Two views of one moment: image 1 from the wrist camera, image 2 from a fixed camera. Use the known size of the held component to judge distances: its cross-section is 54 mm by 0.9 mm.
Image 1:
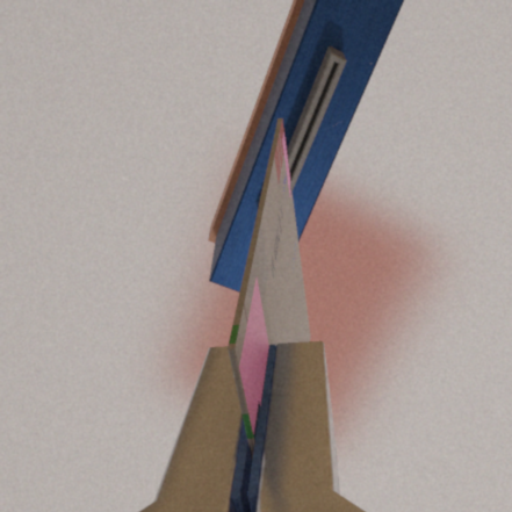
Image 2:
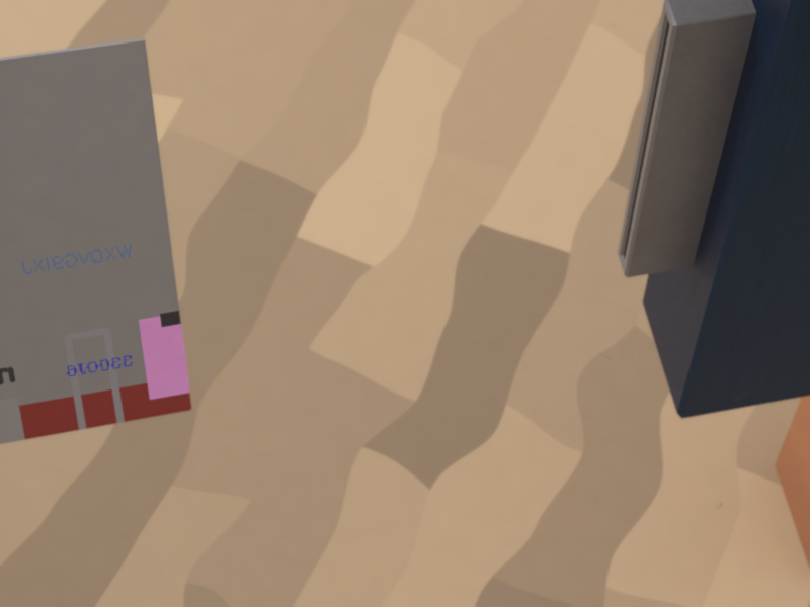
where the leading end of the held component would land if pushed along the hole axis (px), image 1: (290, 154)
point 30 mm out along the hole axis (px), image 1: (303, 184)
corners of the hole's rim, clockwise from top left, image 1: (333, 65), (337, 67), (271, 227), (267, 225)

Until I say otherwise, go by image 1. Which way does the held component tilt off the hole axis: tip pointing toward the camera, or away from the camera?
toward

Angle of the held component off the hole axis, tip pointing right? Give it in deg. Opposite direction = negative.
4.5
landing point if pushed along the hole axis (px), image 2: (648, 155)
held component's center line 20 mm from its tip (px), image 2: (13, 259)
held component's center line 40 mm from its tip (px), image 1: (285, 330)
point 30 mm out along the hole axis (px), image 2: (423, 187)
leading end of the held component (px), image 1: (295, 237)
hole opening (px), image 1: (300, 151)
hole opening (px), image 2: (642, 151)

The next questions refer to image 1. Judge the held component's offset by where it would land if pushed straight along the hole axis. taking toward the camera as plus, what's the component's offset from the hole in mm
-0.9 mm

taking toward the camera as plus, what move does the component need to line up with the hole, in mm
+0.9 mm
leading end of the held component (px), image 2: (169, 234)
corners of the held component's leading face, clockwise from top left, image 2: (145, 48), (146, 50), (191, 401), (190, 397)

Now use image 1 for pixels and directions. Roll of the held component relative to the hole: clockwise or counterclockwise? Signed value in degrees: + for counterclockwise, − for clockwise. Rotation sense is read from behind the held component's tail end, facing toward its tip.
28.8

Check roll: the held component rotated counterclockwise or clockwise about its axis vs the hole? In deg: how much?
counterclockwise, 28.8°

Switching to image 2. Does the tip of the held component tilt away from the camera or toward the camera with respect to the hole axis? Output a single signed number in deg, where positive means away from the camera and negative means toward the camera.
5.4

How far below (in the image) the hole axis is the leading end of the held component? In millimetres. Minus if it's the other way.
0.6
